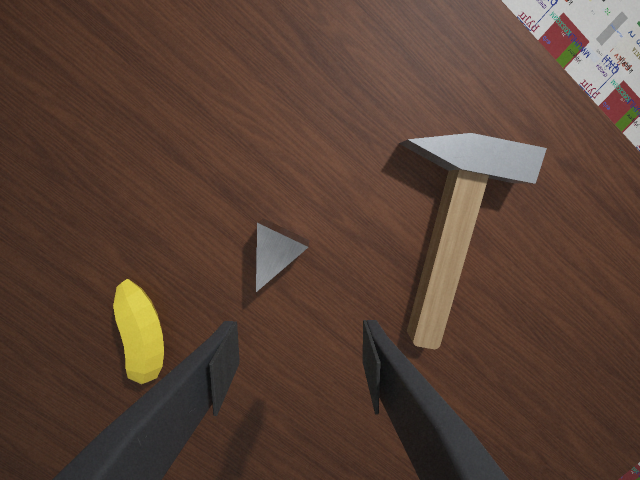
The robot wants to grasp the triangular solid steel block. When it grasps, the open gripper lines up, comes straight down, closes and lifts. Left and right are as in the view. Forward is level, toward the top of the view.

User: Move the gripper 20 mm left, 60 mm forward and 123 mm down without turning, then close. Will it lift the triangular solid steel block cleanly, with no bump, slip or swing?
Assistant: No

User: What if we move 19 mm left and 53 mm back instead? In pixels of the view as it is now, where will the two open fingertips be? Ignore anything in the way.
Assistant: (209, 429) and (325, 428)

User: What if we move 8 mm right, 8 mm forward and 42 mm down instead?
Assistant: (266, 297) and (365, 296)
